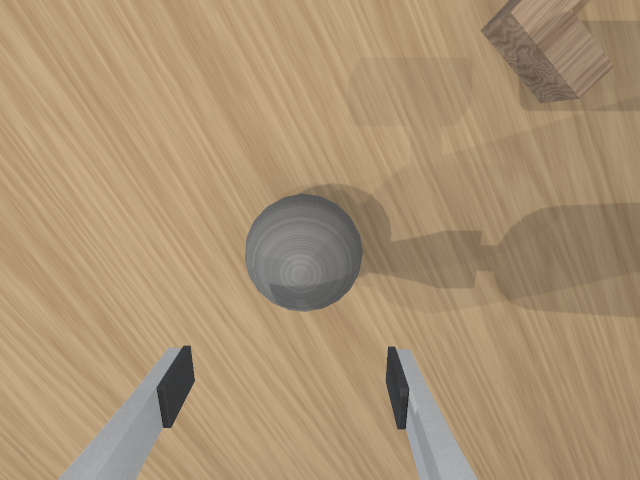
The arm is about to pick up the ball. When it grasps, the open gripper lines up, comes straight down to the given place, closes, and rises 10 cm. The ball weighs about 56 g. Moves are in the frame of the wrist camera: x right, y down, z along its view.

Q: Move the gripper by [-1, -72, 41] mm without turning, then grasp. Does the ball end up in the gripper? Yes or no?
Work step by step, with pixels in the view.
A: Open fingertips: [226, 161] and [366, 161]
Their height above the table: 36 mm
Way in: clear.
Between the pads: nothing. They close 11 mm to the side of it.
Answer: No
